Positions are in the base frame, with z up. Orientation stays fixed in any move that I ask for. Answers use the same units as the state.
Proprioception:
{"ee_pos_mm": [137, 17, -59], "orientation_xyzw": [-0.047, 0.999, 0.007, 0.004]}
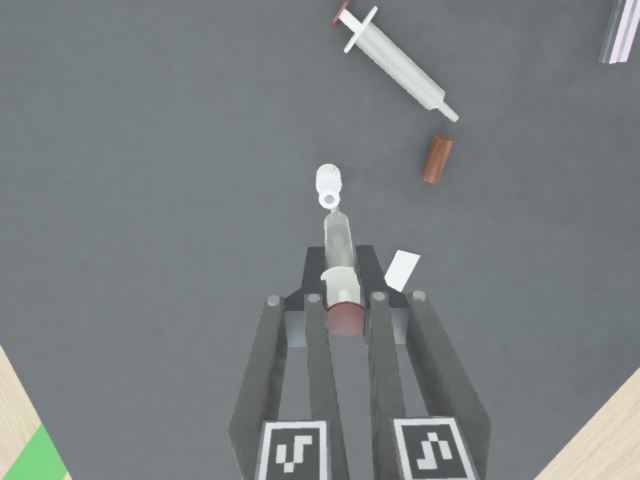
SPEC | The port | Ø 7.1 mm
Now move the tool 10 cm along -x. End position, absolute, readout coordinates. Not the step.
[37, 17, -59]
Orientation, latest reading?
[-0.047, 0.999, 0.007, 0.004]
